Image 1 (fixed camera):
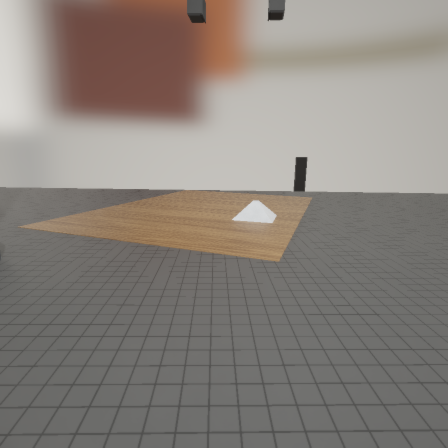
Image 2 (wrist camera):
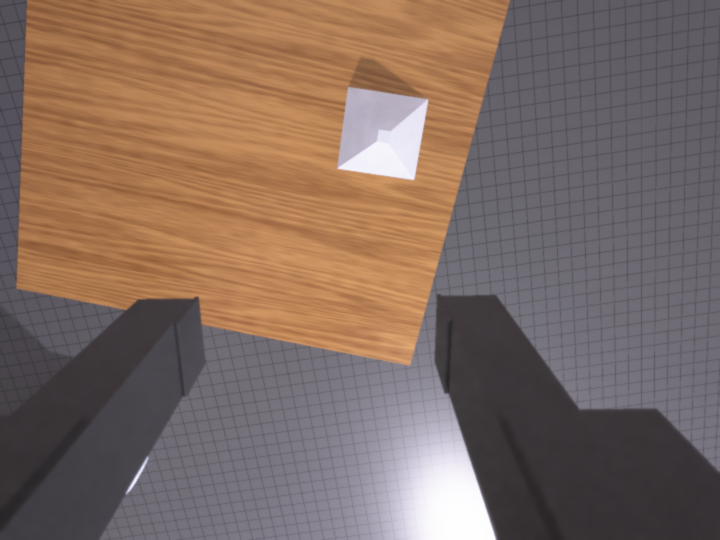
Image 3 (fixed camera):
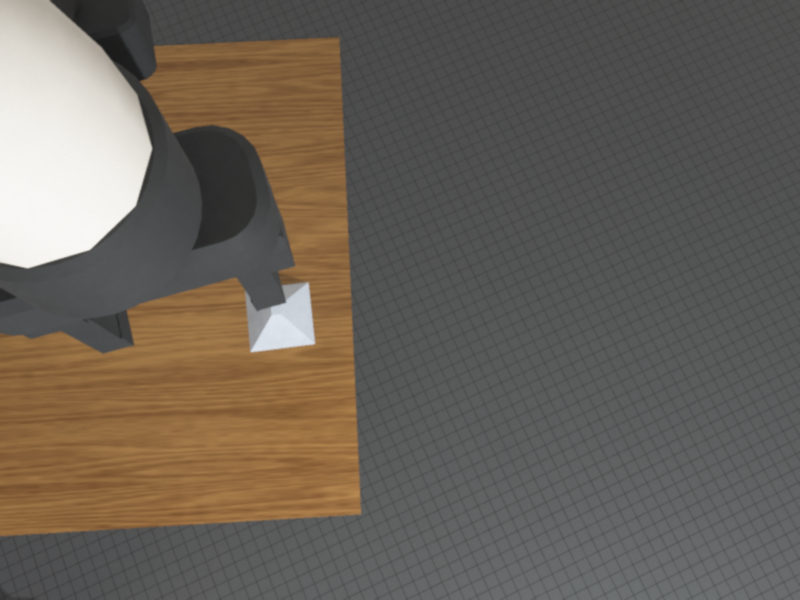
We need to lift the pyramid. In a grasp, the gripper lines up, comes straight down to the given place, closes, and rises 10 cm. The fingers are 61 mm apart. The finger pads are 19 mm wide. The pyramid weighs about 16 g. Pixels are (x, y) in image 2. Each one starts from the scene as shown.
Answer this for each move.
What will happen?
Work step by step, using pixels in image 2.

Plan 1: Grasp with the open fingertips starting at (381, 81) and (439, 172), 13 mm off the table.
Way in: clear.
The fingers overlap it by 7 mm from their tips.
They meet a corner or a slope.
That's too steep for friction to hold.
Answer: It slips out of the fingers as they lift.

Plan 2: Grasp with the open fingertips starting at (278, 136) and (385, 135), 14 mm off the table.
Way in: a finger hits the pyramid at (386, 143).
Answer: A finger hits the pyramid on the way in.
